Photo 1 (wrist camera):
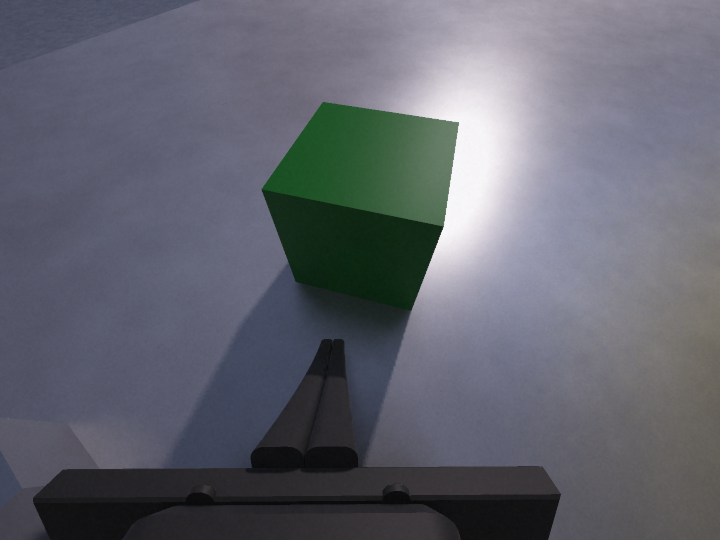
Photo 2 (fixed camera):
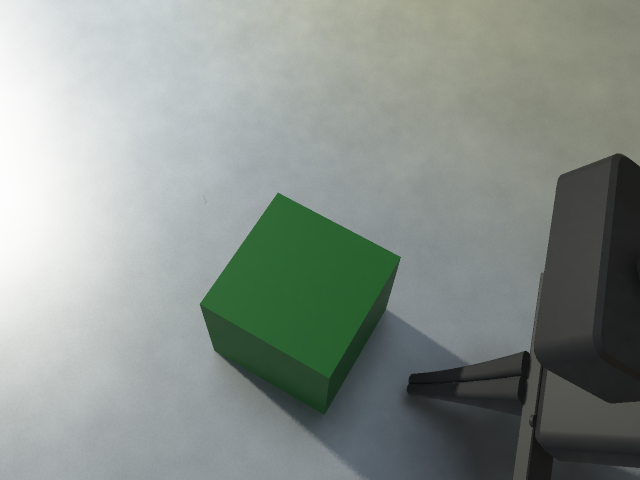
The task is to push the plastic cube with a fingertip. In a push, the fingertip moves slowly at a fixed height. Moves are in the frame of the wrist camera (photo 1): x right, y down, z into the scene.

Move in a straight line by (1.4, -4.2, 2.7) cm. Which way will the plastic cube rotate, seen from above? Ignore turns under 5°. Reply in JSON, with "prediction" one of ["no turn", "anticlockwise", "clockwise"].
{"prediction": "no turn"}

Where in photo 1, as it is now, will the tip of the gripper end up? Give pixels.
(364, 247)

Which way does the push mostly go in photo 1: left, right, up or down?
up
